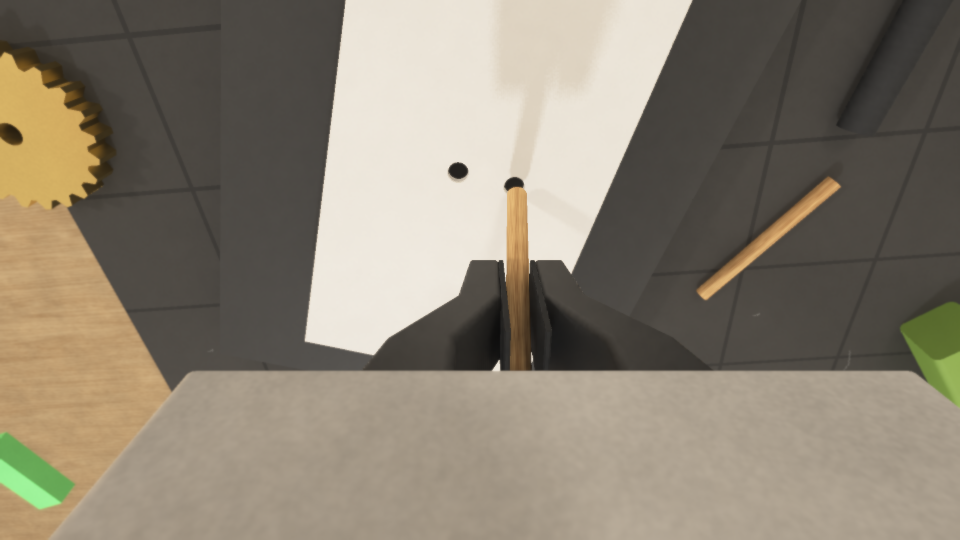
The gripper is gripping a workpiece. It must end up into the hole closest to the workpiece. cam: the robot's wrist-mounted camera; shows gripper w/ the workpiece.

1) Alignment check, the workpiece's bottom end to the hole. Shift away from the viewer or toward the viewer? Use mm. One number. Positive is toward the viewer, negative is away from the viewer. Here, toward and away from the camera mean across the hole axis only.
0.4
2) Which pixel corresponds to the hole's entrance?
(514, 186)
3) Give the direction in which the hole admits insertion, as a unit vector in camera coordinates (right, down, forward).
[0.00, -0.54, 0.84]
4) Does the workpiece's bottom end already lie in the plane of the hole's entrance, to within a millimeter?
No
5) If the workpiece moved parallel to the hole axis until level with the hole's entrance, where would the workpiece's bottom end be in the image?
(515, 188)
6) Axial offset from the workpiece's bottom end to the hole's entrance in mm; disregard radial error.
4.3 mm
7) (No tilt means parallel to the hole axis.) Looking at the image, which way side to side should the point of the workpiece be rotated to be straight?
Left
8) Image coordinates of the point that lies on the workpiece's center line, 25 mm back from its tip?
(517, 267)
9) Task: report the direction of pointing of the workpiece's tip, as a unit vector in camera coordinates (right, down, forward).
[0.04, -0.75, 0.65]
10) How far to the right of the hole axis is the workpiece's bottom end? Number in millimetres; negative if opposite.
0.4
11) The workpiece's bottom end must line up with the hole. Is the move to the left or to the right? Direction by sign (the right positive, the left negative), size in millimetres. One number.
-0.4
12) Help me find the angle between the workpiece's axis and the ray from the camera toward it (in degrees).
41
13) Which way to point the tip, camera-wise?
Away from the camera.
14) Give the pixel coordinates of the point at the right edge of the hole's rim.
(524, 185)
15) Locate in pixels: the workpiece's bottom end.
(516, 194)
